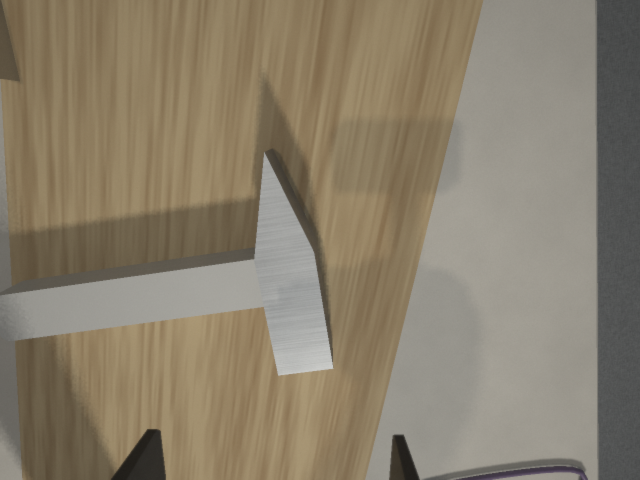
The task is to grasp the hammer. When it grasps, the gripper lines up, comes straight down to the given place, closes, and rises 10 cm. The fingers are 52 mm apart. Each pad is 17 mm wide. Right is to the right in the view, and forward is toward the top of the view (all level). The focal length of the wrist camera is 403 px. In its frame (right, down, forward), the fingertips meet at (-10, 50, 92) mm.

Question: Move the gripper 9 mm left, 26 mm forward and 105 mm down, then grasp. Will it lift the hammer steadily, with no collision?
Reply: No.

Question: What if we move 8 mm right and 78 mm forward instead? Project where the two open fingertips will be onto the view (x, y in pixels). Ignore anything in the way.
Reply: (158, 94) and (455, 98)

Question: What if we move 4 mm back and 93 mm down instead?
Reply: (244, 300) and (358, 302)

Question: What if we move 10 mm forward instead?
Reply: (158, 417) and (392, 422)

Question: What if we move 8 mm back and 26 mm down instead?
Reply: (199, 407) and (375, 411)
